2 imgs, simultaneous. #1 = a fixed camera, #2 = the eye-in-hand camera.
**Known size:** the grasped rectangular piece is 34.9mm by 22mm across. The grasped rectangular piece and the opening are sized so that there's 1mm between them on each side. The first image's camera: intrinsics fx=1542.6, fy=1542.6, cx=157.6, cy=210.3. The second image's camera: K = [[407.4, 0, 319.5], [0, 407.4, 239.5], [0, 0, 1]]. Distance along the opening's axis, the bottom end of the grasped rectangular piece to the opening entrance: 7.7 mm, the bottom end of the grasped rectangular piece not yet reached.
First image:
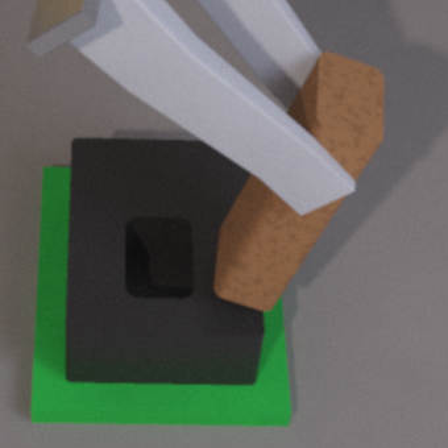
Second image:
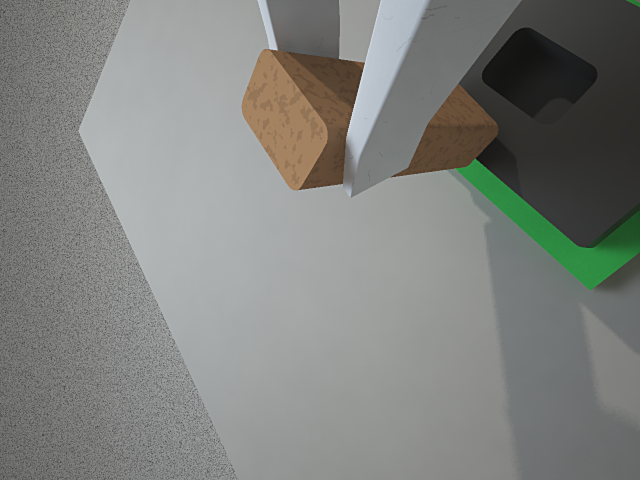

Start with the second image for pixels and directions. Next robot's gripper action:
Tilt the grasped rectangular piece's top 11° right and 12° up in the image, pivoting on its bottom. Roll it 7° counterclockwise, as seen from its top. Shift the grasped rectangular piece 28.3 mm right and 13.7 mm up in the image. Then guide it straight in.
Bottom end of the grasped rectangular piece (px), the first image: (246, 266)
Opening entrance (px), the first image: (159, 256)
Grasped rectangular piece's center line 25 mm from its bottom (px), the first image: (273, 221)
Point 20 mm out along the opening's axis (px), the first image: (162, 220)
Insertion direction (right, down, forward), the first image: [-0.05, 0.65, 0.76]
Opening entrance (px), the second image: (535, 75)
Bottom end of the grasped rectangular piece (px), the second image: (453, 121)
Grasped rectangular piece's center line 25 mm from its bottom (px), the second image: (417, 120)
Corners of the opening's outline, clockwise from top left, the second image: (522, 22), (604, 72), (548, 130), (476, 77)
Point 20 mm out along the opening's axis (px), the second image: (523, 54)
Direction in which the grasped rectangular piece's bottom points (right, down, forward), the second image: [0.74, -0.19, 0.64]
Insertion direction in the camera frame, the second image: [0.62, 0.03, 0.79]
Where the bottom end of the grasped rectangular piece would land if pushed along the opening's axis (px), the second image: (460, 125)
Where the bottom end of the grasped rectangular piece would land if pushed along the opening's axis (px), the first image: (244, 280)
